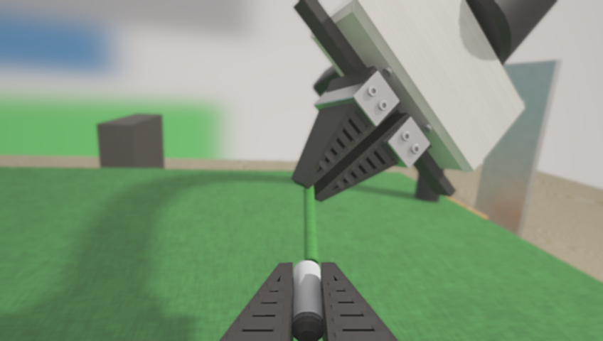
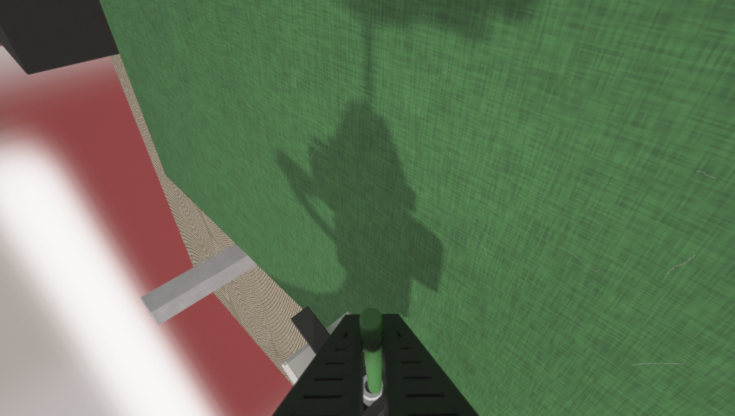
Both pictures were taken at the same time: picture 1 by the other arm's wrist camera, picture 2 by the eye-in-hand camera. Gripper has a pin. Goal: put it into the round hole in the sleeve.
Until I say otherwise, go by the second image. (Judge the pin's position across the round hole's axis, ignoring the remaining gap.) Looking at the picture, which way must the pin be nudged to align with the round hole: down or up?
Up
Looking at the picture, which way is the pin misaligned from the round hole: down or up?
Down
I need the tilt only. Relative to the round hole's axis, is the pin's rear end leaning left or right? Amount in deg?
Left, 1°
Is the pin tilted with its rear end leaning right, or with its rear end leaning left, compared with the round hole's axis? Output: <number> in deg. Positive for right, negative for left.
-1
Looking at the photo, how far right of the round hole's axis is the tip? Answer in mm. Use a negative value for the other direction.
1
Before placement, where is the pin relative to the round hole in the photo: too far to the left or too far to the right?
It's too far to the right.
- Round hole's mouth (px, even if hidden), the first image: (306, 270)
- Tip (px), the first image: (311, 263)
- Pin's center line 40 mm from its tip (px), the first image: (309, 200)
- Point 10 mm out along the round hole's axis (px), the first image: (306, 250)
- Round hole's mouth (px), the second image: (371, 385)
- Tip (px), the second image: (375, 386)
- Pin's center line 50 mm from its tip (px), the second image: (372, 347)
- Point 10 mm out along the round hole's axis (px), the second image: (371, 379)
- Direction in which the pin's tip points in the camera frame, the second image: [0.03, 0.57, 0.82]
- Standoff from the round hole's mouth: 4 mm
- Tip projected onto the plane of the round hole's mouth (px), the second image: (375, 388)
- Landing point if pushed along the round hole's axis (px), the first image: (311, 271)
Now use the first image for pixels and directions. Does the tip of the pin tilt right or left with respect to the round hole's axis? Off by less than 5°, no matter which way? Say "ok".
ok
